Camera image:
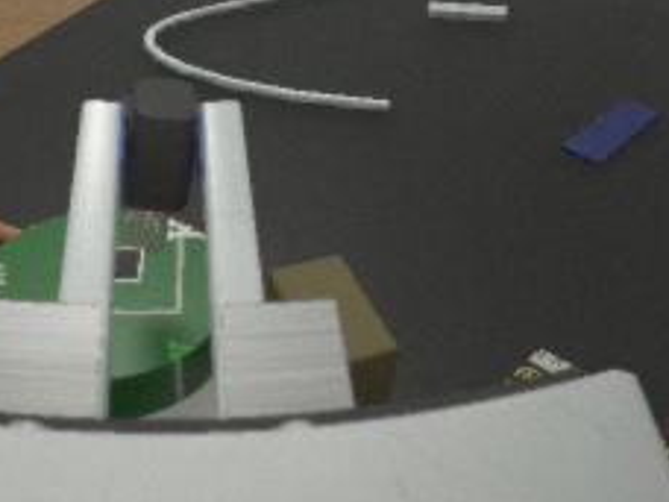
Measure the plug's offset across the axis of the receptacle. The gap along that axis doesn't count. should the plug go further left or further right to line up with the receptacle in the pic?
further left
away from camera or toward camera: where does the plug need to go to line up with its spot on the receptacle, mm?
away from camera, 14 mm
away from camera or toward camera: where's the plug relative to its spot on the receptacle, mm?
toward camera, 14 mm
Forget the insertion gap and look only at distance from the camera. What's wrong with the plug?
Too close to the camera.
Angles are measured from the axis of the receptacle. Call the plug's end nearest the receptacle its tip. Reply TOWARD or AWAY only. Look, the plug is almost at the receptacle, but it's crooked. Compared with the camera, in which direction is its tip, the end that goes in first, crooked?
AWAY
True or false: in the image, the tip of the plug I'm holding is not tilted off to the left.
False
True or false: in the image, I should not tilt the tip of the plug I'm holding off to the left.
True
